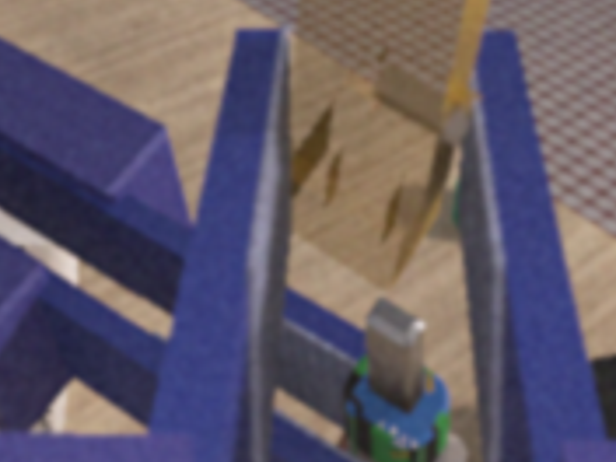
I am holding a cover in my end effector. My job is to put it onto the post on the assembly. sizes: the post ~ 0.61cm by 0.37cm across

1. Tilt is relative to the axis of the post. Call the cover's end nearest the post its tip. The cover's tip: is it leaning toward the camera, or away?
away

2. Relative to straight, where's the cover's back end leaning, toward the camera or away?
It's leaning toward the camera.

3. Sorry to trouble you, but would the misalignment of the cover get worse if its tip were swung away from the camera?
Yes

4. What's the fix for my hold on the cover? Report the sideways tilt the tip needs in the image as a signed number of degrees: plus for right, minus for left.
6°

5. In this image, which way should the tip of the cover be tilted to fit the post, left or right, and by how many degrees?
Right, 6 degrees

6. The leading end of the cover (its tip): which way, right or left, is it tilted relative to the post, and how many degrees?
Left, 6°

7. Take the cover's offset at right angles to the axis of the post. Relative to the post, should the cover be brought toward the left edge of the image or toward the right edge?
It should be brought toward the right edge.

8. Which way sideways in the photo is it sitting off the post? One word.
left

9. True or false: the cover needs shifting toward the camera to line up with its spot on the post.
False

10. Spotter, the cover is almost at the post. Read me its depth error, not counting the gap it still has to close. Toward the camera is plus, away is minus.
+4 mm

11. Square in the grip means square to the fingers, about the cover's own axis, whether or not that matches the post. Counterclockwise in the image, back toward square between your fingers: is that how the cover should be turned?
Yes

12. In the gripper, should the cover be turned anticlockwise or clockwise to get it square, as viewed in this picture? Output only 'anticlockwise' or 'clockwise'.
anticlockwise

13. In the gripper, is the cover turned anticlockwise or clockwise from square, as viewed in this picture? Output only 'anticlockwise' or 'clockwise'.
clockwise
